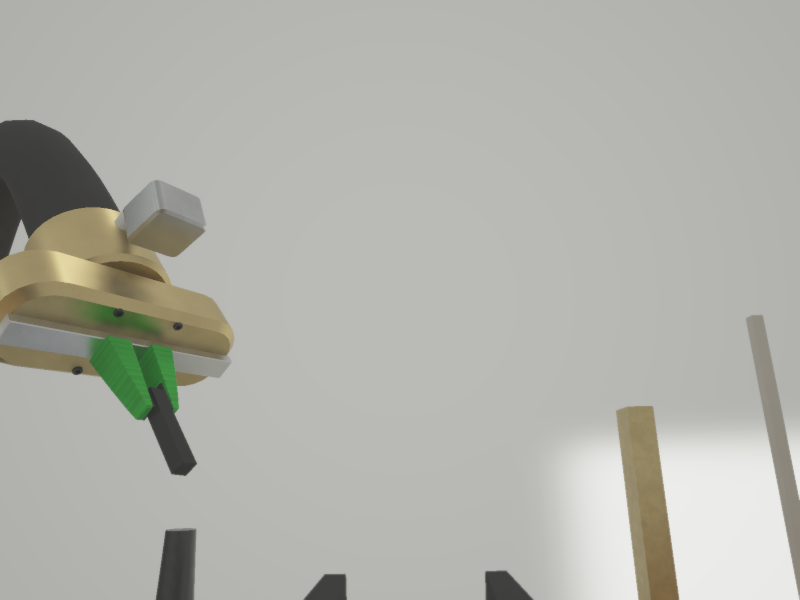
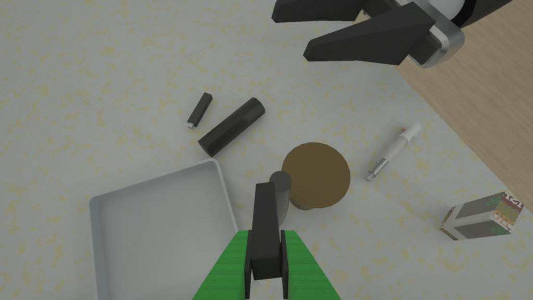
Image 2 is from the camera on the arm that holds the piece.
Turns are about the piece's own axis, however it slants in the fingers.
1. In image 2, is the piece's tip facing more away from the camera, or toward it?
away
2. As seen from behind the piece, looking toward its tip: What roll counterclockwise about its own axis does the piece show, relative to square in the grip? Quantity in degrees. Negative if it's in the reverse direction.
8
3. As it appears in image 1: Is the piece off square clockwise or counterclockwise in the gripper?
clockwise
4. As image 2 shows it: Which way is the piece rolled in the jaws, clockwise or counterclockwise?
counterclockwise
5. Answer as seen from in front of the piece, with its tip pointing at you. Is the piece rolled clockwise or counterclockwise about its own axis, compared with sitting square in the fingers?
clockwise
